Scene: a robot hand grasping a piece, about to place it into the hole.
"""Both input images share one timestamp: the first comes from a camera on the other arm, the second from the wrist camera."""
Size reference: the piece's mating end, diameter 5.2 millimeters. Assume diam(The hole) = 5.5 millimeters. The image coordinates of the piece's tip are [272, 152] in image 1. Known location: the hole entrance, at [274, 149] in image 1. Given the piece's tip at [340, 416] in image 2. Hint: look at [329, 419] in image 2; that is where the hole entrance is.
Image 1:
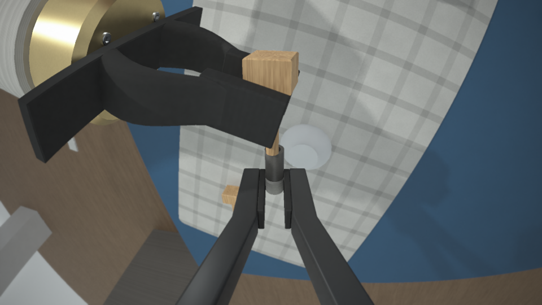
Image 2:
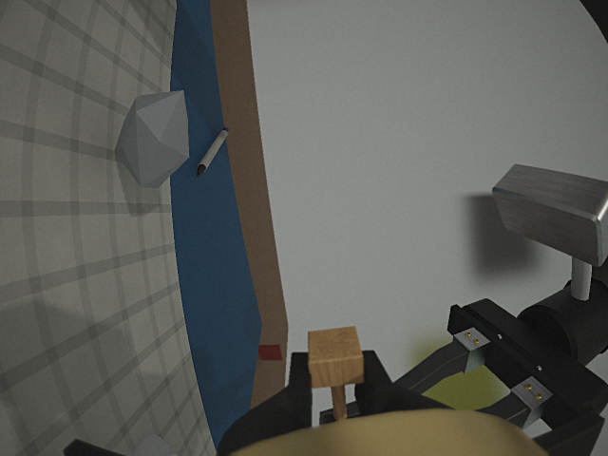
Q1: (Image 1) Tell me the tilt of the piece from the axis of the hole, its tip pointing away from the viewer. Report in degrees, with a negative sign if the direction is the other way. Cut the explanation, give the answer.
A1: -4
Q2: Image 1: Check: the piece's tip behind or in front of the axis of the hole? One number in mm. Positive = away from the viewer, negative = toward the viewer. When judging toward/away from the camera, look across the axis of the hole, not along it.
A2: -4.4
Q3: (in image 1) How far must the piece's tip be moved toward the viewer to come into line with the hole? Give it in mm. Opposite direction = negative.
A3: -4.4
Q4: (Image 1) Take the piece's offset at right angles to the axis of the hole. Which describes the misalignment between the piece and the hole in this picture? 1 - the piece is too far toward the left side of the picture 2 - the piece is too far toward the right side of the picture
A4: 1
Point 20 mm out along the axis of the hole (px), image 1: [274, 107]
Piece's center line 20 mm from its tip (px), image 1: [272, 107]
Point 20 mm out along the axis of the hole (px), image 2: [328, 387]
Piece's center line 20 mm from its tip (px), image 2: [337, 384]
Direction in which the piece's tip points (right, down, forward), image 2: [0.13, 0.95, 0.30]
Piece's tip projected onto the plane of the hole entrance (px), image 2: [340, 418]
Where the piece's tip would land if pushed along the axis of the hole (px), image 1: [272, 155]
